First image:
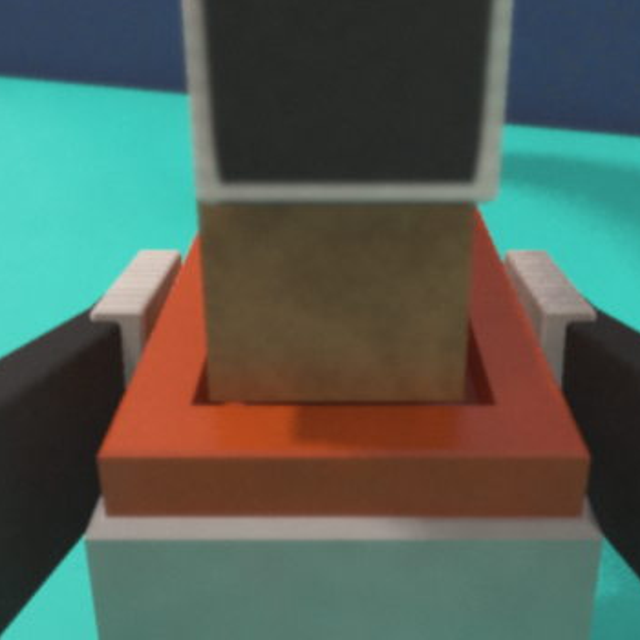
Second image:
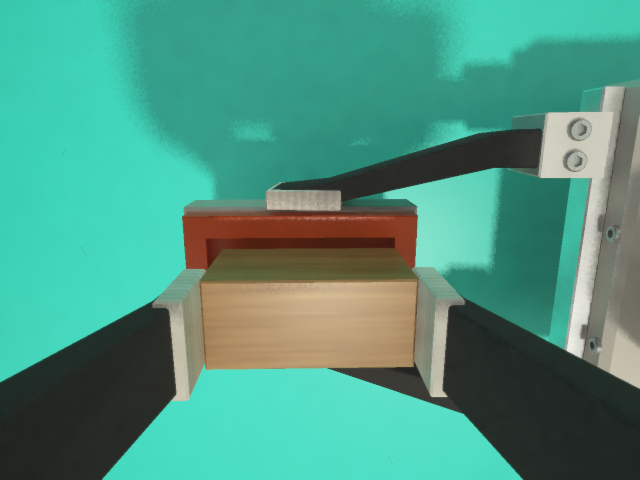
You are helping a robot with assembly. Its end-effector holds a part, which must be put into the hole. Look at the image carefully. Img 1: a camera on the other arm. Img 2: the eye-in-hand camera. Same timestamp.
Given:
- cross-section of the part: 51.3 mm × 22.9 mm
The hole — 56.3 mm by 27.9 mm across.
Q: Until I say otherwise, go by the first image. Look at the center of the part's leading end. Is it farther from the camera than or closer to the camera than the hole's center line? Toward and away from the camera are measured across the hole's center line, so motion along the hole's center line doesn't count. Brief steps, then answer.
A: The first image: leading end at (337, 280), hole at (343, 272)
The second image: leading end at (309, 284), hole at (301, 282)
Let g be the gap along the axis, d the offset away from the first image's camera, and s the offset to the right in the first image
s ≈ -0.7 mm
In the first image it looks -1.0 mm out along the axis: 0.9 g + 0.43 d = -1.0
In the second image it looks 2.5 mm across the axis (right is positive): -1.0 d - 0.05 s = 2.5
Solving: g = 0.1 mm, d = -2.5 mm
=> Closer
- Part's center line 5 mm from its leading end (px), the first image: (337, 242)
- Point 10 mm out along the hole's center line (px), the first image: (343, 196)
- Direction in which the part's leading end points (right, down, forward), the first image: [0.00, 0.94, 0.35]
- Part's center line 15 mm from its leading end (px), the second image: (309, 303)
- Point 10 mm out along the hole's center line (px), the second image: (300, 294)
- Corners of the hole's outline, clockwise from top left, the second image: (205, 238), (395, 237), (391, 323), (211, 325)
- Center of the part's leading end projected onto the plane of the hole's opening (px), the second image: (309, 284)
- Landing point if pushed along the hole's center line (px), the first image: (337, 281)
